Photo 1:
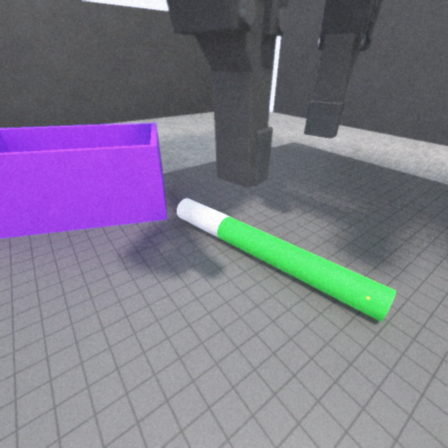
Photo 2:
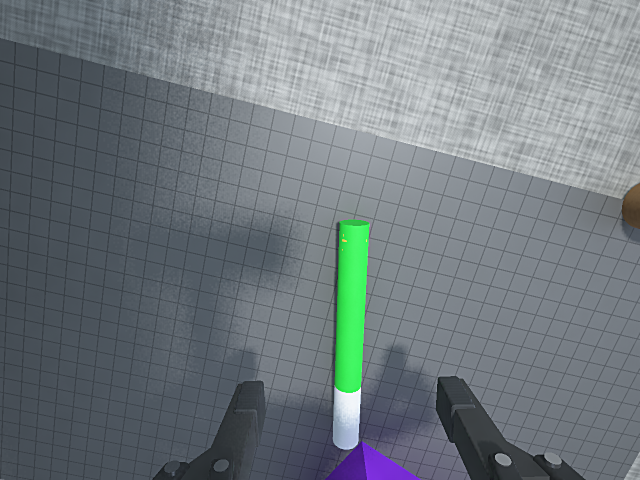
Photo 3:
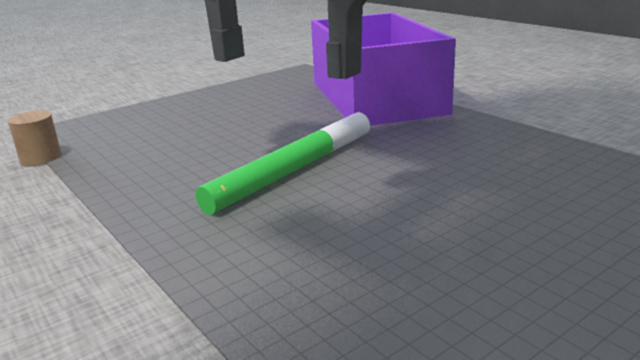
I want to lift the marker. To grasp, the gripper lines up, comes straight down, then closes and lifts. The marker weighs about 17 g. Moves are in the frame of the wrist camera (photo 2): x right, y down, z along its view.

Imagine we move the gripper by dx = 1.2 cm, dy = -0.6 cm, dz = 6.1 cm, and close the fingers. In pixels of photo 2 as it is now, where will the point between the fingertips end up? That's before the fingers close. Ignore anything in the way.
[361, 341]

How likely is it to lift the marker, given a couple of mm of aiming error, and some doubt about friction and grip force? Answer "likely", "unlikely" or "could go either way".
likely

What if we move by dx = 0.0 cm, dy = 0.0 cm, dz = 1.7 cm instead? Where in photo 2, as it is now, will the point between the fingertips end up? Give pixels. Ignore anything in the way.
[347, 380]

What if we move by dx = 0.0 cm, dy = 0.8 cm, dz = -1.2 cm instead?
[352, 429]

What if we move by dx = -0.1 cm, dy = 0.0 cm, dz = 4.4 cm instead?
[341, 362]
